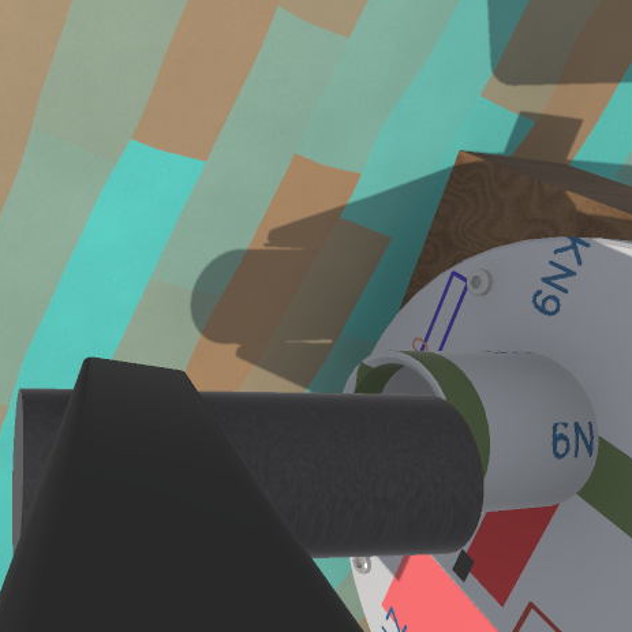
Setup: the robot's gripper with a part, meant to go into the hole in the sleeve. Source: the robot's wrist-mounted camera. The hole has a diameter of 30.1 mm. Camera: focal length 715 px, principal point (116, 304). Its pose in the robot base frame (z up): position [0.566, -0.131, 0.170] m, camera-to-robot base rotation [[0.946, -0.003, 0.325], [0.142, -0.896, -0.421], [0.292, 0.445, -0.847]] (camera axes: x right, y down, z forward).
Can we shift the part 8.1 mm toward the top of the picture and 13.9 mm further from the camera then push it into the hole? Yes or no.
No. Swing the part's rear end 3 degrees toward the bottom of the picture and 9 degrees nearer to the camera, pivoting on its tip. Then make that move, and slide it straight in.

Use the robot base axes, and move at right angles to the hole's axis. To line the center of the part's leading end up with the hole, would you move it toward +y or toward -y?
-y

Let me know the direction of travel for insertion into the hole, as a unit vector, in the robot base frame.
[1.00, -0.03, 0.00]
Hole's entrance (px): (389, 433)
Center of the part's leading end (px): (430, 472)
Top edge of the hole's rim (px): (379, 363)
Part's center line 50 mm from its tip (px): (178, 474)
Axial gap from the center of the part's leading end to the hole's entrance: 3.4 mm
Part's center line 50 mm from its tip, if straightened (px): (194, 487)
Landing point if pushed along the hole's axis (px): (443, 471)
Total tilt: 9 degrees
